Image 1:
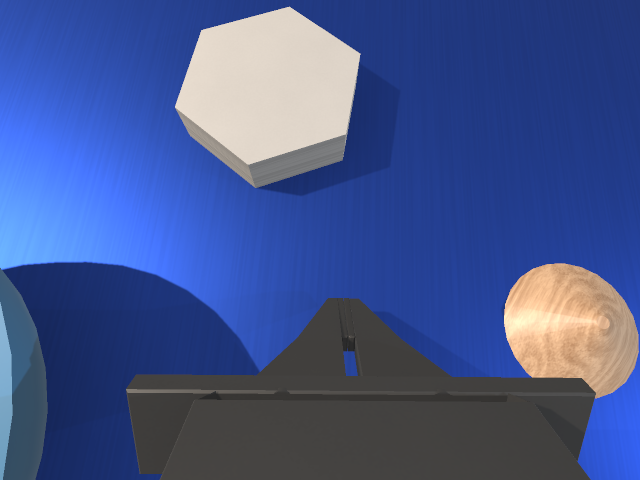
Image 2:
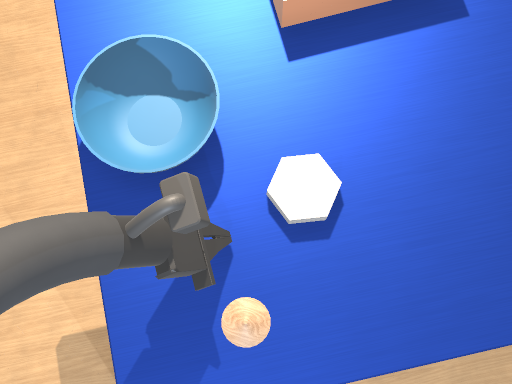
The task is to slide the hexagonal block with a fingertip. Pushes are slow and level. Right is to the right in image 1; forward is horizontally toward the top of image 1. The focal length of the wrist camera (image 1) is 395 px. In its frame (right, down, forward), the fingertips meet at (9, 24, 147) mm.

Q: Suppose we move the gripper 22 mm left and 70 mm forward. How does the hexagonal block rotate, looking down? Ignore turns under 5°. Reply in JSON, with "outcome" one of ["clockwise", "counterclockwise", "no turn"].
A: {"outcome": "no turn"}

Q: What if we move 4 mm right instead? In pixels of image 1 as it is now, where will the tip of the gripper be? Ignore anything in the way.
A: (353, 304)

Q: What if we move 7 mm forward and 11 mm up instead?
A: (344, 278)

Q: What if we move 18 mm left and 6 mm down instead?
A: (294, 306)
